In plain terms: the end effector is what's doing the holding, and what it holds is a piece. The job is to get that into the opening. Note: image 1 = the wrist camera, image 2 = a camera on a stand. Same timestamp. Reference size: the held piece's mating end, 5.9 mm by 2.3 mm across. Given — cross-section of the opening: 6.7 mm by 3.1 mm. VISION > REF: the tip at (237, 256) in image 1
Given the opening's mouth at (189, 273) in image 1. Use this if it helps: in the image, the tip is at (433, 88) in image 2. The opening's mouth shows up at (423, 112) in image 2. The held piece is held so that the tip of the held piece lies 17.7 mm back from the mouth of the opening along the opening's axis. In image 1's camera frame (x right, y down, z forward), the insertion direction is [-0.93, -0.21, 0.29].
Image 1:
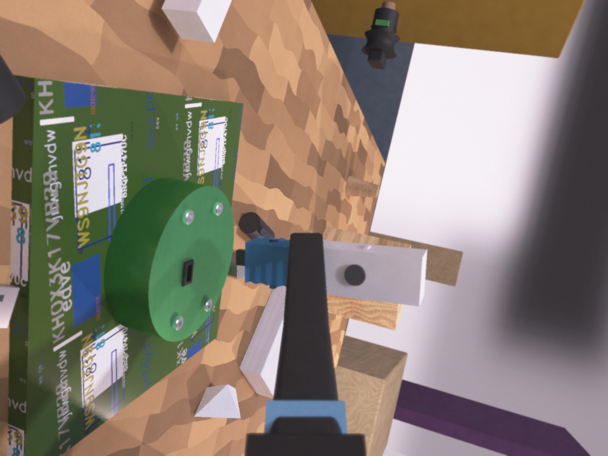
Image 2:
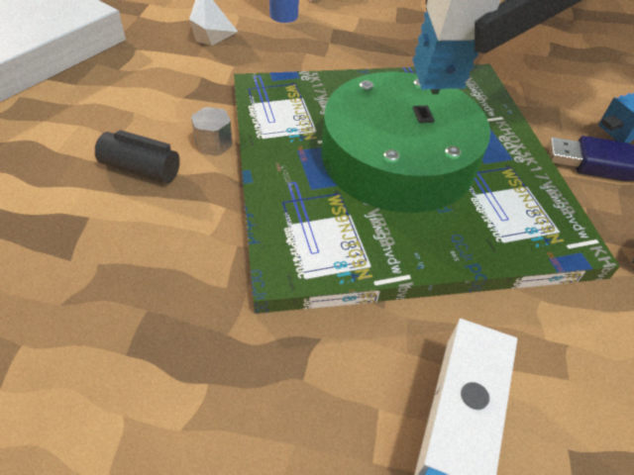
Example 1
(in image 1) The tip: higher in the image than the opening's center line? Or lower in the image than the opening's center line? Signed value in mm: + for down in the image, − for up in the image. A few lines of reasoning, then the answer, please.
Tip at (237, 256), opening at (189, 273)
Gap along the axis ≈ 17.7 mm
Pushed straight in, it lands at (196, 246)
Its miss has a component of 27.7 px up in the image
Scale that way ≈ 2.6 px/mm
Offset = 27.7 / 2.6 = 10.7 mm
So: -10.7
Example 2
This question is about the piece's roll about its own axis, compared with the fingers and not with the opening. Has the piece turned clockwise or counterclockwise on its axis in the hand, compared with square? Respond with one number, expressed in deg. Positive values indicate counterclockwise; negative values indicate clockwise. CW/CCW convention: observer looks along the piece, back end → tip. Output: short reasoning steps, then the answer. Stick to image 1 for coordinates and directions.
Across its tip, its midline runs from (237, 264) to (237, 249)
Square in the fingers, that would run from (238, 263) to (235, 250)
So it's rolled about 26° clockwise
So: -26
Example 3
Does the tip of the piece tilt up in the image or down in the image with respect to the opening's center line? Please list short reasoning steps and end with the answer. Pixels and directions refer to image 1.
Tip at (237, 256)
50 mm back along its center line: (367, 271)
If it were straight, that would be at (365, 289)
The difference has a component of 17.7 px up in the image
At about 2.87 px/mm, that's 17.7 / 2.87 = 6.2 mm
Its back end leans asin(6.2 / 50) = 7° that way, so its tip points down in the image
So: down
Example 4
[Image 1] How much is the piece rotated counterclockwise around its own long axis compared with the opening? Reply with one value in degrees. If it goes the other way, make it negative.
-2
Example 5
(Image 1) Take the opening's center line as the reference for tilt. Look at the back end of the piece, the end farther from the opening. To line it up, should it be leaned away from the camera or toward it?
Away
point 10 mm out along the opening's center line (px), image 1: (212, 279)
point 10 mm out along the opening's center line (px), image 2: (429, 90)
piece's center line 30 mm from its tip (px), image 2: (458, 10)
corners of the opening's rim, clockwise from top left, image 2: (417, 107), (425, 107), (430, 117), (422, 118)
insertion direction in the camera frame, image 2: [-0.05, 0.64, 0.77]
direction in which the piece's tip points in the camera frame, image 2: [-0.06, 0.53, 0.84]
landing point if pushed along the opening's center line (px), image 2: (422, 129)
